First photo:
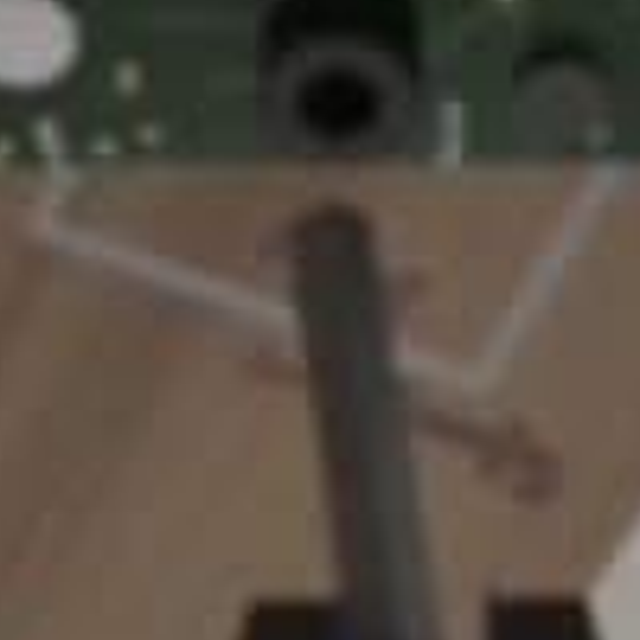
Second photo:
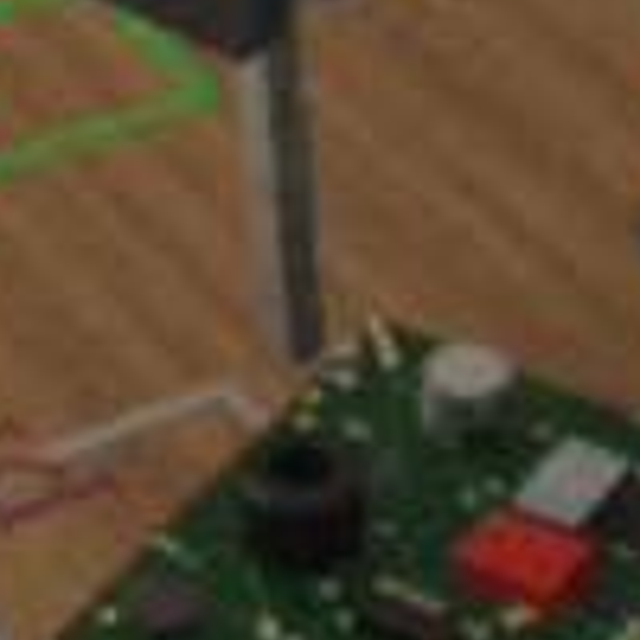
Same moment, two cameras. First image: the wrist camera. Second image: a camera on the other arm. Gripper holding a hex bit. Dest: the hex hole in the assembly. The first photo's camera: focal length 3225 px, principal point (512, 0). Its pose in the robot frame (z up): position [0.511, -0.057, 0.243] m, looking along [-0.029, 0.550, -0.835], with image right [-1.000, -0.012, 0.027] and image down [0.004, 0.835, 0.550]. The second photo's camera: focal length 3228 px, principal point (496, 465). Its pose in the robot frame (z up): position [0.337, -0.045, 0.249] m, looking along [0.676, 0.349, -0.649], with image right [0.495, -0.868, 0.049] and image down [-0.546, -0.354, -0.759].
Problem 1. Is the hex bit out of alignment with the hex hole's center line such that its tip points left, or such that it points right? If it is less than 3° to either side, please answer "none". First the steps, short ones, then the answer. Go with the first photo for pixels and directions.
Tip at (328, 232)
30 mm back along its center line: (380, 563)
If it were straight, that would be at (317, 562)
The difference has a component of 62.9 px right
At about 18.07 px/mm, that's 62.9 / 18.07 = 3.5 mm
Its rear end leans asin(3.5 / 30) = 7° that way, so its tip points left
Answer: left
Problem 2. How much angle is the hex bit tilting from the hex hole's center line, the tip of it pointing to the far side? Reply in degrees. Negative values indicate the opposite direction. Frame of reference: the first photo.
0
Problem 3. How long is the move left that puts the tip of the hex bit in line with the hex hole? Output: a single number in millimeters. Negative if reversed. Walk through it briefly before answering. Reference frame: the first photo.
Tip at (328, 232), hex hole at (339, 104)
Gap along the axis ≈ 12.4 mm
Pushed straight in, it lands at (332, 117)
Its miss has a component of 6.2 px left
Scale that way ≈ 15.12 px/mm
Offset = 6.2 / 15.12 = 0.4 mm
Answer: -0.4
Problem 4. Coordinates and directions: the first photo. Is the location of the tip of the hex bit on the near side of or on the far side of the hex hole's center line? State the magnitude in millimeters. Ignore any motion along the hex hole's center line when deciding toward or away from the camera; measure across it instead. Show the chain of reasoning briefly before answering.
The first photo: tip at (328, 232), hex hole at (339, 104)
The second photo: tip at (295, 345), hex hole at (301, 466)
Let g be the gap along the axis, d the offset away from the first photo's camera, and s the offset to the right in the first photo
s ≈ -0.4 mm
In the first photo it looks 8.1 mm out along the axis: 0.58 g + 0.82 d = 8.1
In the second photo it looks -0.7 mm across the axis (right is positive): -0.83 d - 0.56 s = -0.7
Solving: g = 12.4 mm, d = 1.1 mm
Answer: 1.1 mm to the far side
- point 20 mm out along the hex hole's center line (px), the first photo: (333, 293)
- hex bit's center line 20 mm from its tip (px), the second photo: (279, 163)
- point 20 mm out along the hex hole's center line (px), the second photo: (304, 280)
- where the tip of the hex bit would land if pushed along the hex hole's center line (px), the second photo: (294, 458)
